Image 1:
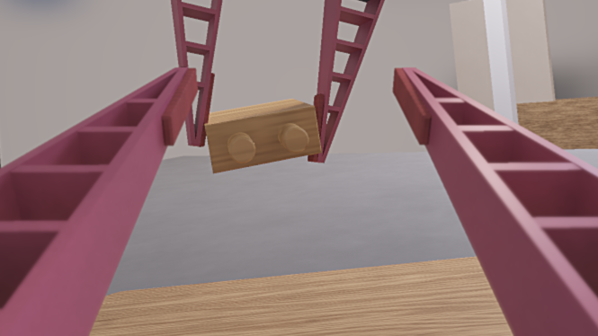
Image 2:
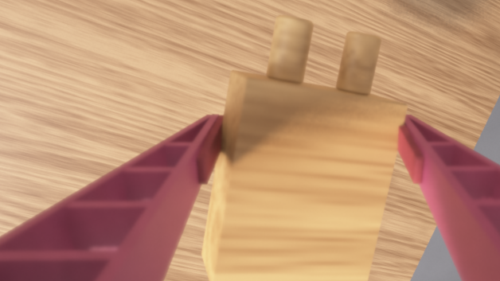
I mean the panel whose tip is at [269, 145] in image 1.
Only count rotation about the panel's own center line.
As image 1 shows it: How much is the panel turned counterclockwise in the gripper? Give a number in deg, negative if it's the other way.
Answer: 20.2
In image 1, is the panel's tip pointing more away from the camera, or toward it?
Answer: Toward
